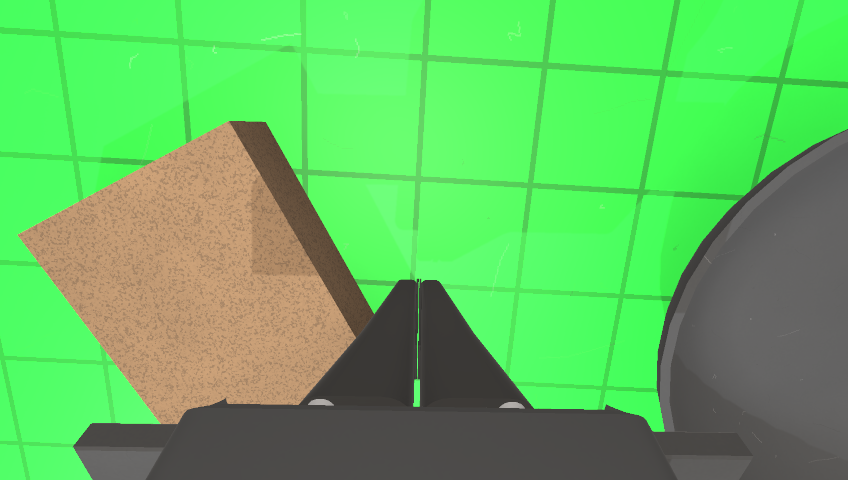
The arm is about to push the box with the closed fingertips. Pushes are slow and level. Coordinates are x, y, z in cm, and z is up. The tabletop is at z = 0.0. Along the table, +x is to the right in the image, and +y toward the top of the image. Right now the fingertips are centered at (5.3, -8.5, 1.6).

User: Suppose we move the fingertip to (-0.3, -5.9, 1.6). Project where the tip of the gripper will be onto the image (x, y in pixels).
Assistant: (243, 219)

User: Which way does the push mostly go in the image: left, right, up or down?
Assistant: left

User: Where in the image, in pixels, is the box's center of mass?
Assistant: (237, 307)

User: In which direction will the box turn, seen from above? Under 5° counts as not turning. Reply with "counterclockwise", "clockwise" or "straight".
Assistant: counterclockwise

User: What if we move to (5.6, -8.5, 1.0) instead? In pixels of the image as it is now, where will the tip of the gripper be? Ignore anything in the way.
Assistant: (429, 288)

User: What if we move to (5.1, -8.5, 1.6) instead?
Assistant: (413, 293)

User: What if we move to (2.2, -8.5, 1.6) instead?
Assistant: (326, 294)

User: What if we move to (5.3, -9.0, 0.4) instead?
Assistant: (419, 295)
